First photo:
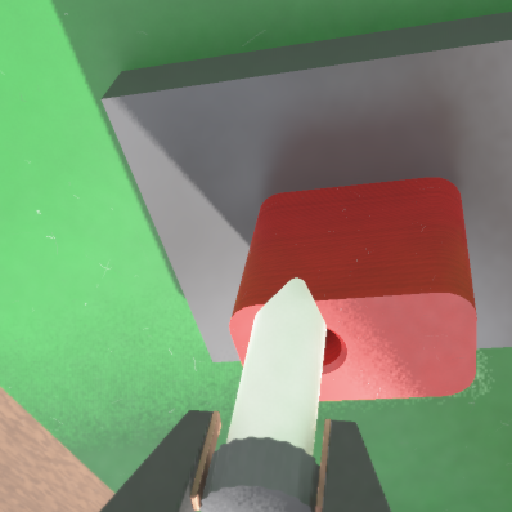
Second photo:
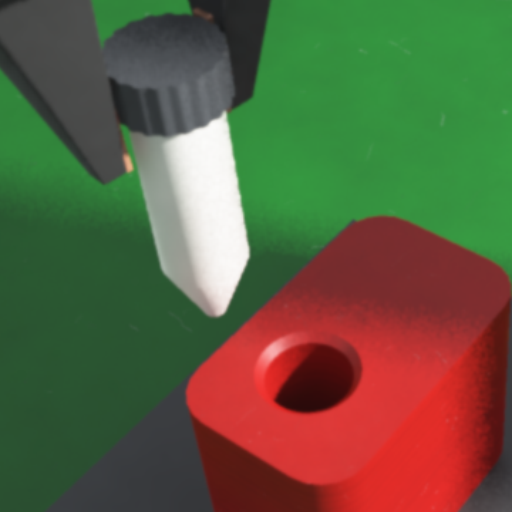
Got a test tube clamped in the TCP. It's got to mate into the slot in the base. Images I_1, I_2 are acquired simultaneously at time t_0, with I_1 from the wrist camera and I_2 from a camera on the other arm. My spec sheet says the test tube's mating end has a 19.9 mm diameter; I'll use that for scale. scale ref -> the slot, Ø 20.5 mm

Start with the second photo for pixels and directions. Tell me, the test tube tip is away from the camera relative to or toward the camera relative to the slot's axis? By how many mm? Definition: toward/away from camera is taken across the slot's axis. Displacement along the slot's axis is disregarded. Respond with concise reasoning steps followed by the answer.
The second photo: leading end at (215, 308), slot at (308, 371)
The first photo: leading end at (297, 284), slot at (309, 350)
Let g be the gap along the axis, d the offset away from the second photo's camera, and s the offset to the right in the second photo
s ≈ -18.7 mm
In the second photo it looks 17.5 mm out along the axis: 0.64 g + 0.77 d + 0.04 s = 17.5
In the first photo it looks -18.5 mm out along the axis: 0.73 g - 0.61 d + 0.31 s = -18.5
Solving: g = 1.4 mm, d = 22.5 mm
Answer: away, 22.5 mm
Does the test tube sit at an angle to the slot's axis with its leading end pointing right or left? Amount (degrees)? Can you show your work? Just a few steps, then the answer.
Leading end at (215, 308)
50 mm back along its center line: (182, 146)
If it were straight, that would be at (182, 146)
The difference has a component of 0.0 px right
At about 4.88 px/mm, that's 0.0 / 4.88 = 0.0 mm
Its back end leans asin(0.0 / 50) = 0° that way
Answer: 0°
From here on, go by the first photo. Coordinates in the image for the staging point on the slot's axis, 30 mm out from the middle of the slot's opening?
(300, 424)
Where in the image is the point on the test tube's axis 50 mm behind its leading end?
(274, 422)
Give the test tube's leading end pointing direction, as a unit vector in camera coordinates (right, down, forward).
[0.09, -0.73, 0.68]
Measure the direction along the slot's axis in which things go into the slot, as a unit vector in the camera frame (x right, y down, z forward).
[0.09, -0.73, 0.68]
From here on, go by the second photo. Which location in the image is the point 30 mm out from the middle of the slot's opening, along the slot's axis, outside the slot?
(296, 280)
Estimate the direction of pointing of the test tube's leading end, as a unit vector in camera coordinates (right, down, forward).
[0.03, 0.70, 0.72]
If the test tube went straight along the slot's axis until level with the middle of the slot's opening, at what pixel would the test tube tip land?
(216, 312)
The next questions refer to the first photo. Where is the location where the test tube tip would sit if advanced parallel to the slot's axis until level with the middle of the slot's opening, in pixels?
(297, 281)
